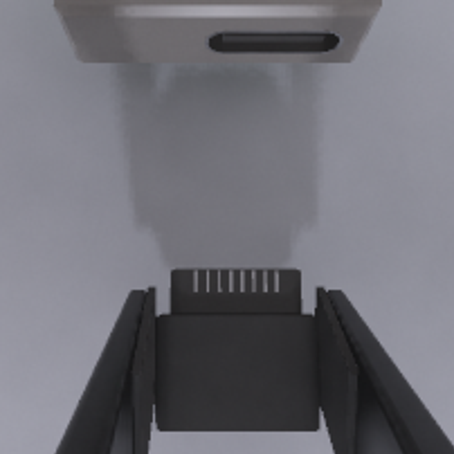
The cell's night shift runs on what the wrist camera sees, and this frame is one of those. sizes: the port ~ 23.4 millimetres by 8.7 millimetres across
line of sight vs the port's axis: 66°

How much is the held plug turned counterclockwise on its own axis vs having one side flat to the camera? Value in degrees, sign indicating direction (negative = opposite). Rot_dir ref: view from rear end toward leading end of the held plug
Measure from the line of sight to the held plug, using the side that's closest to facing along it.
-2
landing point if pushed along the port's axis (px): (233, 59)
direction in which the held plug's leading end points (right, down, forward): [0.00, -0.96, 0.26]

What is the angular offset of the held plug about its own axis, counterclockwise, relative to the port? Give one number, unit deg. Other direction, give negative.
0
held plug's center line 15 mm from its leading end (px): (236, 360)

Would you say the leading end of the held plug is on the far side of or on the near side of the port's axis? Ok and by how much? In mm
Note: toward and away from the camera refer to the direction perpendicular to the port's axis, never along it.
7.0 mm to the far side

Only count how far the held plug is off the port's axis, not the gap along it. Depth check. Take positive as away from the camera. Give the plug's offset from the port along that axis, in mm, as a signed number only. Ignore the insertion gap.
+7.0
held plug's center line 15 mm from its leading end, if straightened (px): (236, 360)
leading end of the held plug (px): (235, 270)
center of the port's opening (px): (273, 42)
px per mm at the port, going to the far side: 2.3
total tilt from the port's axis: 0°
